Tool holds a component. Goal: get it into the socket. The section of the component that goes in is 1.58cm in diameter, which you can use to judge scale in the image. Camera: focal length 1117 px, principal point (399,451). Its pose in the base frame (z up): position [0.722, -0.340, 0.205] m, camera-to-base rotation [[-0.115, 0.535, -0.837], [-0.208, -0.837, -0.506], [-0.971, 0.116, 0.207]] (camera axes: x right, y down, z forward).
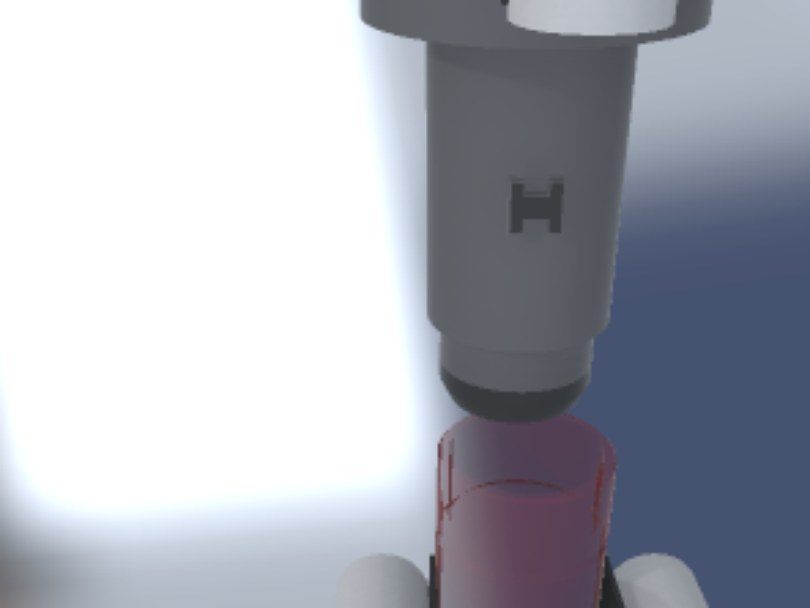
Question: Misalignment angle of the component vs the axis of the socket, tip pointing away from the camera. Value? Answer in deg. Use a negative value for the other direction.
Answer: -1.5
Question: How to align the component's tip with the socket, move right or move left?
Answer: Right
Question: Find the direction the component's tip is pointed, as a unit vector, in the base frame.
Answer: [0.03, -0.98, 0.20]
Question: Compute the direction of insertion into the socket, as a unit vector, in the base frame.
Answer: [0.00, -0.98, 0.21]
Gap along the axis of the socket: 11.3 mm
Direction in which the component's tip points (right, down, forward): [0.01, 0.86, 0.51]
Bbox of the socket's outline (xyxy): [450, 411, 605, 493]
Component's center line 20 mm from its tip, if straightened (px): (524,211)
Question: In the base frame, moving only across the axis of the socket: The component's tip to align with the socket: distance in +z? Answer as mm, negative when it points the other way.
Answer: -2.0
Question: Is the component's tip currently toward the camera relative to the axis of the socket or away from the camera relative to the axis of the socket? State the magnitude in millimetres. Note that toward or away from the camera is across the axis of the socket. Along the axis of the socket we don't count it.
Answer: 6.4 mm toward
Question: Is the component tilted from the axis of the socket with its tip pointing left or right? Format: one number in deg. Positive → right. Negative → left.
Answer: 0.6
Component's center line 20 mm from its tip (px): (522,209)
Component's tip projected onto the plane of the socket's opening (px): (508,479)
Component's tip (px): (513,391)
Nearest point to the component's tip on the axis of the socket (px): (533,364)
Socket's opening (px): (527,449)
